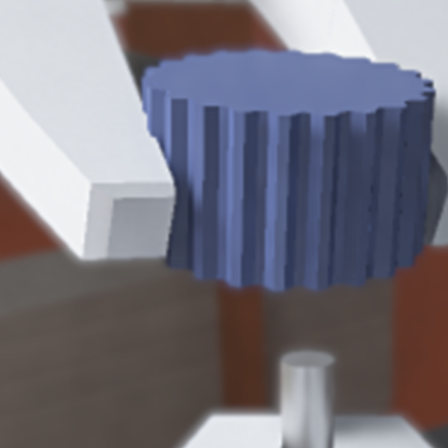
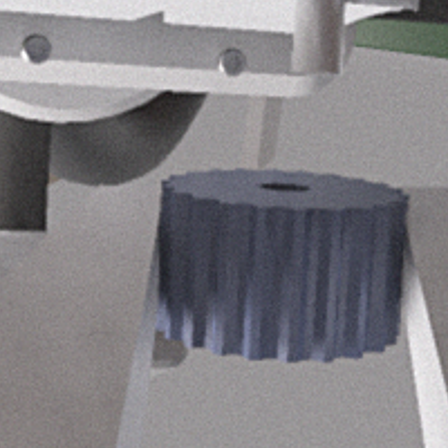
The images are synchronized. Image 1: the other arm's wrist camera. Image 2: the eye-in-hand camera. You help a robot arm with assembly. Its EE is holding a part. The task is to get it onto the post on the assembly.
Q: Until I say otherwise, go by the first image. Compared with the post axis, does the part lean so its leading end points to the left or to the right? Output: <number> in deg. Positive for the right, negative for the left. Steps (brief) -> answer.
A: Leading end at (283, 240)
10 mm back along its center line: (286, 143)
If it were straight, that would be at (283, 141)
The difference has a component of 3.5 px to the right
At about 10.26 px/mm, that's 3.5 / 10.26 = 0.3 mm
Its tail end leans asin(0.3 / 10) = 2° that way, so its leading end points to the left
Answer: -2
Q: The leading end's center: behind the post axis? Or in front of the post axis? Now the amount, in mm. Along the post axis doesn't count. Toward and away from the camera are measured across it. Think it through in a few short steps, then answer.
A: The first image: leading end at (283, 240), post at (307, 359)
The second image: leading end at (285, 187), post at (316, 73)
Let g be the gap along the axis, d the offset away from the first image's camera, and s the offset to the right in the first image
s ≈ -2.5 mm
In the first image it looks 11.8 mm out along the axis: 0.95 g + 0.31 d = 11.8
In the second image it looks -2.9 mm across the axis (right is positive): 0.39 d + 0.92 s = -2.9
Solving: g = 12.9 mm, d = -1.5 mm
Answer: 1.5 mm in front
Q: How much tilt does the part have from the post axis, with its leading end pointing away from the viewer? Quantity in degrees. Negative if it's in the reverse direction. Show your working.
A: Leading end at (283, 240)
10 mm back along its center line: (286, 143)
If it were straight, that would be at (283, 141)
The difference has a component of 1.7 px toward the viewer
At about 1.7 px/mm, that's 1.7 / 1.7 = 1.0 mm
Its tail end leans asin(1.0 / 10) = 6° that way, so its leading end points away from the viewer
Answer: +6
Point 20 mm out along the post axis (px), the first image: (308, 168)
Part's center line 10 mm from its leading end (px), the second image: (280, 274)
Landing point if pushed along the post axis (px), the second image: (291, 72)
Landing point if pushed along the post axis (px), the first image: (283, 363)
